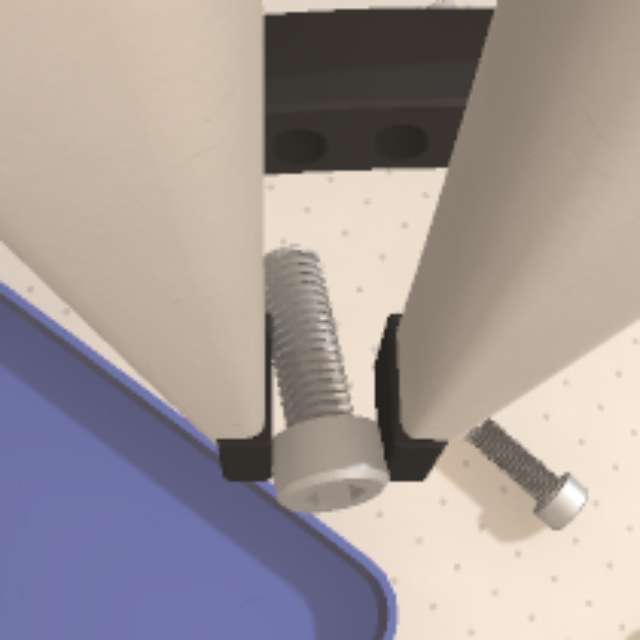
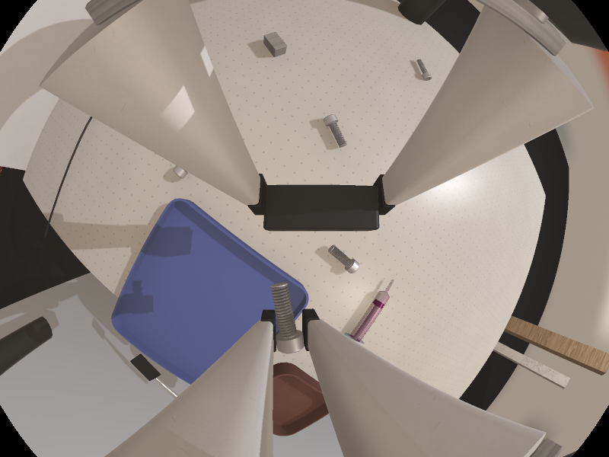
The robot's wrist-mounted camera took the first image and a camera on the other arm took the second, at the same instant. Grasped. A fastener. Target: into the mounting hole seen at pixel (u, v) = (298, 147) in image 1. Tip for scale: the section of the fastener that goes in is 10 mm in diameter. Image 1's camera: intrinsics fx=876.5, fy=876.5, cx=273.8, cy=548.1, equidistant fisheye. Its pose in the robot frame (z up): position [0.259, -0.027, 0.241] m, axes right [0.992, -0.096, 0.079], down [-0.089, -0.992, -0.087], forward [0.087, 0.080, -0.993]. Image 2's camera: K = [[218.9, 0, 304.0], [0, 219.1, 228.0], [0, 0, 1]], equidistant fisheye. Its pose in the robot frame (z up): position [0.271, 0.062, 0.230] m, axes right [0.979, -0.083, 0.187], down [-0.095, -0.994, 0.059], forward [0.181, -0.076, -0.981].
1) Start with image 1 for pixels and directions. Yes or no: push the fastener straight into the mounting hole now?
No. Swing the fastener's back end 9.4° left and 3.0° to the far side, pivoting on its leading end. Move the fastener 2 mm right and 8 mm to the far side. Then guide it straight in.
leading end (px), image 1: x=287, y=263
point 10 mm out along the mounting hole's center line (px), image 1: x=299, y=193
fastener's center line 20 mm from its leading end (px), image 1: x=311, y=379
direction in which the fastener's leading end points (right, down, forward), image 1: [-0.16, -0.95, 0.25]
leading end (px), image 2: x=278, y=284
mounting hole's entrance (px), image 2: x=282, y=230
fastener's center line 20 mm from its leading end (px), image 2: x=285, y=319
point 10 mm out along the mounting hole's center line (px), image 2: x=282, y=248
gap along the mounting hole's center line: 29 mm
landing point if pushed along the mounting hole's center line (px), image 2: x=278, y=229
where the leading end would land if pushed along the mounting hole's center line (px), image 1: x=286, y=117
